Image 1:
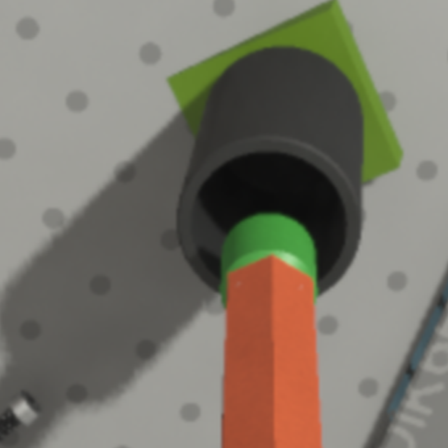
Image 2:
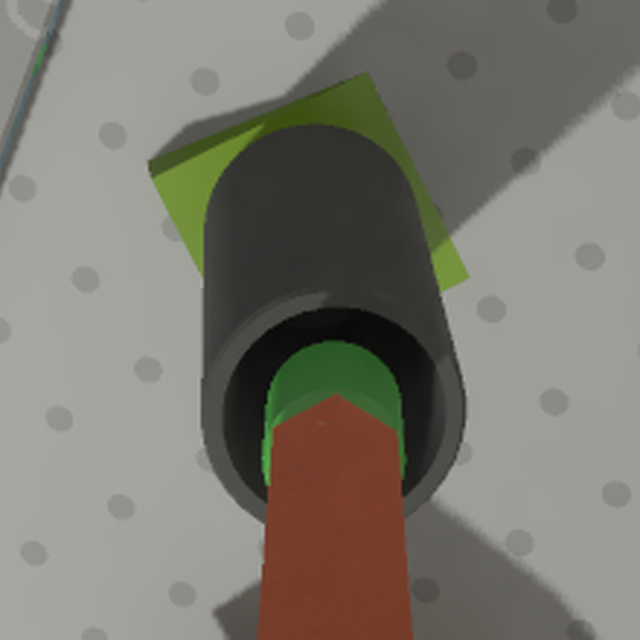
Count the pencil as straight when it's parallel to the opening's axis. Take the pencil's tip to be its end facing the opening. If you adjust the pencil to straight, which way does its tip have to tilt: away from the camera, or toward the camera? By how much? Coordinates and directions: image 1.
Away from the camera, 4 degrees

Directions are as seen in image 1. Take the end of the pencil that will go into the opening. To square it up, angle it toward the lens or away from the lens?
Away from the lens

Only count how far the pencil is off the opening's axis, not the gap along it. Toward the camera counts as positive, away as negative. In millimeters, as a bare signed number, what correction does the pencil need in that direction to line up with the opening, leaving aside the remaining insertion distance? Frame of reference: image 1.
2.3

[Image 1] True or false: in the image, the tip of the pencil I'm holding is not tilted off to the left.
False
